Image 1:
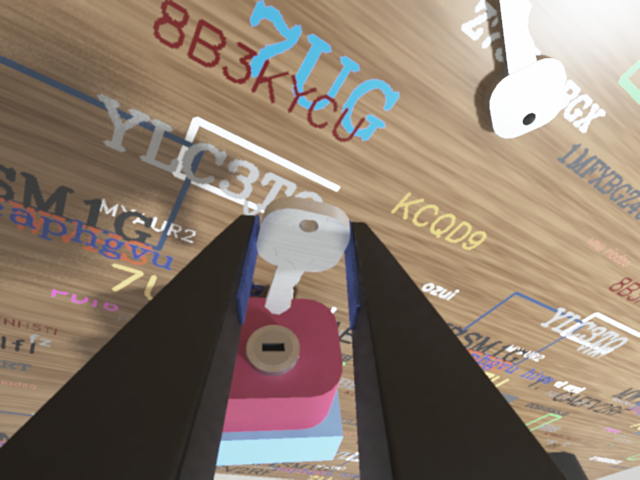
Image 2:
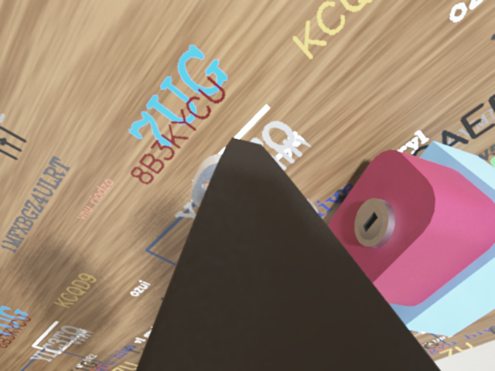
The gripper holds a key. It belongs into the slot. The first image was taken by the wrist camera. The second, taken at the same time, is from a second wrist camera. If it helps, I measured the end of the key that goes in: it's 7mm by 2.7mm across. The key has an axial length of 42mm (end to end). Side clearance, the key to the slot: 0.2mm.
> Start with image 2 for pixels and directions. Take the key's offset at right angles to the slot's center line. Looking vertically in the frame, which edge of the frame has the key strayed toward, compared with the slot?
The bottom edge
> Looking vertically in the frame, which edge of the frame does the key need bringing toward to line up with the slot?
The top edge
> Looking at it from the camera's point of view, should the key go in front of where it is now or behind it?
behind
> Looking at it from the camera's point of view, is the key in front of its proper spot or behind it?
front
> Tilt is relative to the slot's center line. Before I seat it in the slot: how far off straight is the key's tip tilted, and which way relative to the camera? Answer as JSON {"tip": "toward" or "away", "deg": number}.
{"tip": "away", "deg": 11}
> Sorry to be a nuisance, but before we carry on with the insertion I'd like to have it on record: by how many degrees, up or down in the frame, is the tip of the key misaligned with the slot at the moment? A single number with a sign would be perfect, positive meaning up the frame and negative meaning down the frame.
-2°
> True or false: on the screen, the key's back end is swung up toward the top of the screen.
True
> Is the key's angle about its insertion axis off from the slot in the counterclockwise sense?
No.
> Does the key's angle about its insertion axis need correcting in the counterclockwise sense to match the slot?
Yes.
